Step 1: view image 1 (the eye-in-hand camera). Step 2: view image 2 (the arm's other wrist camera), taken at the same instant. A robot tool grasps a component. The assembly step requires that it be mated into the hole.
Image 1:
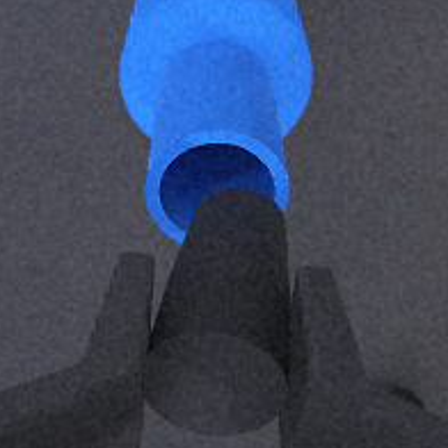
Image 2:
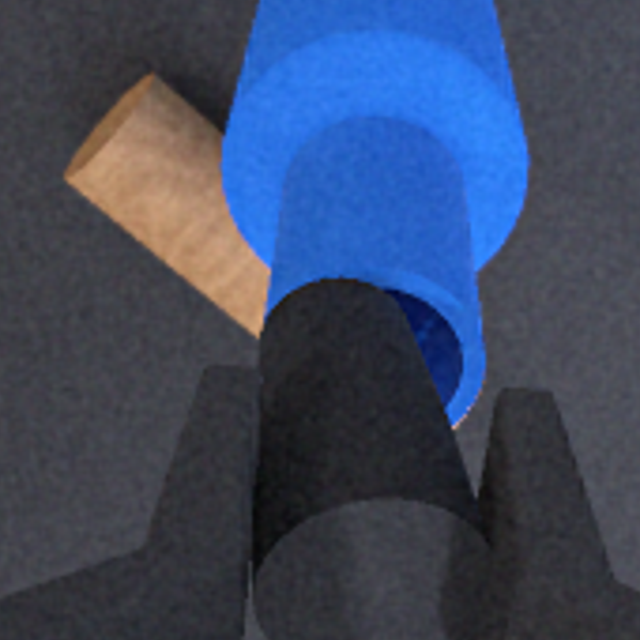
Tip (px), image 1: (239, 226)
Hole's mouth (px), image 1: (217, 193)
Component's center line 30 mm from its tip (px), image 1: (215, 370)
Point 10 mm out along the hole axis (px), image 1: (217, 232)
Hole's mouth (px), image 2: (371, 365)
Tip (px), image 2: (335, 343)
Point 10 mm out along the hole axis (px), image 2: (370, 429)
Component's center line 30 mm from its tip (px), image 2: (372, 567)
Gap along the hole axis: 2.7 mm
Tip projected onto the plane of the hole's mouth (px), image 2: (335, 328)
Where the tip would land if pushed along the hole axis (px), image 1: (239, 216)
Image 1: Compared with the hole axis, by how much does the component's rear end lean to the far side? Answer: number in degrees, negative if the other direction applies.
0
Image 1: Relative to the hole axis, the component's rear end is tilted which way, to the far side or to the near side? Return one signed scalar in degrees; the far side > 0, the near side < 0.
0
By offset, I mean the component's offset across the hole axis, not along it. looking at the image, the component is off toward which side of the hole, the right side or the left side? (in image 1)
the right side
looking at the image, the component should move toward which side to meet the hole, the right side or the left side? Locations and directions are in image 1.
the left side
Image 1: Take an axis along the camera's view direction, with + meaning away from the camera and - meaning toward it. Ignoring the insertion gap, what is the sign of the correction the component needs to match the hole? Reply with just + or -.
-
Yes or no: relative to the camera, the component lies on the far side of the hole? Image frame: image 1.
Yes
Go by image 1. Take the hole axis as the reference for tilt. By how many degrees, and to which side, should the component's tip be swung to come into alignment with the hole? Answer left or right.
7 degrees, left
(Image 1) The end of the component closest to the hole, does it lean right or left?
It leans right.
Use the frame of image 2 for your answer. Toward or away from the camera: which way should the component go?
Away from the camera
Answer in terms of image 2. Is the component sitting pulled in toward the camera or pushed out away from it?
Pulled in toward the camera, 4.0 mm.
